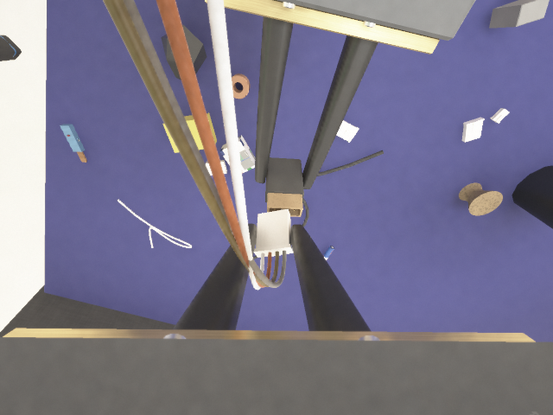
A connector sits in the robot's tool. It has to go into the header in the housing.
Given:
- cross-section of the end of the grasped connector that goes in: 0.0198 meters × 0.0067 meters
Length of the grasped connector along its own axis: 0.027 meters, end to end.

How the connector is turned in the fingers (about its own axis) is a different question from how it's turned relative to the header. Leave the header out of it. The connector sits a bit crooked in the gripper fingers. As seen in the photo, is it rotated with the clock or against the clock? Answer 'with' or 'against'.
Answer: against
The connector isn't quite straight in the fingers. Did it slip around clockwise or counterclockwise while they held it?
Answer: It slipped around counterclockwise, 17 degrees.
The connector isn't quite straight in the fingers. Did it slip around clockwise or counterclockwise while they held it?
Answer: It slipped around counterclockwise, 17 degrees.
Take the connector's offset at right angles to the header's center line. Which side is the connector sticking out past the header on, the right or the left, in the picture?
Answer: left
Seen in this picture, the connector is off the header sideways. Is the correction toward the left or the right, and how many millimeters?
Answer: Toward the right, 7 mm
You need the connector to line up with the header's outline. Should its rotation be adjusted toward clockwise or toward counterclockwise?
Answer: It should be adjusted toward clockwise.
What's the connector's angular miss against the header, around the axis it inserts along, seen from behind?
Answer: 20 degrees counterclockwise
